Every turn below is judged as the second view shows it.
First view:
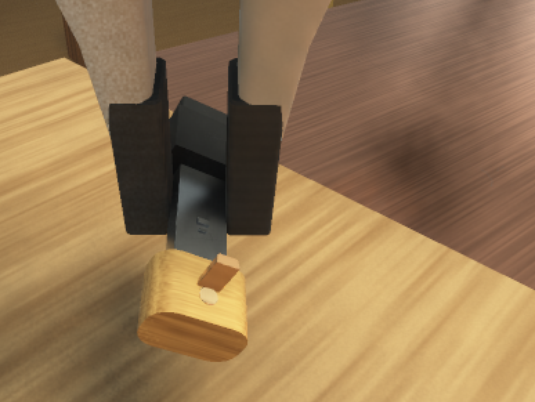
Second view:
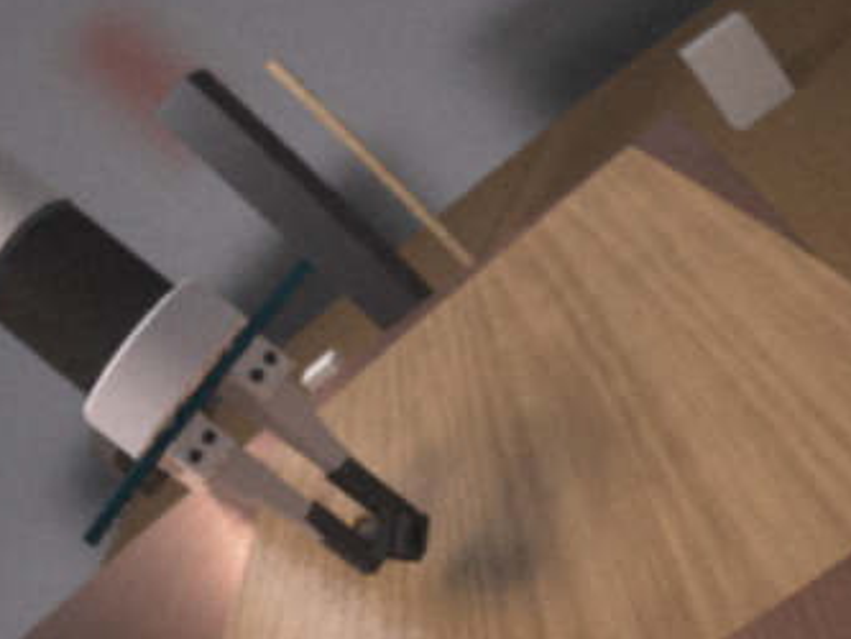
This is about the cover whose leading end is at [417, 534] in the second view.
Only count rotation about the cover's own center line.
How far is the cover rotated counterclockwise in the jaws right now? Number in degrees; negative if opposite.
+27
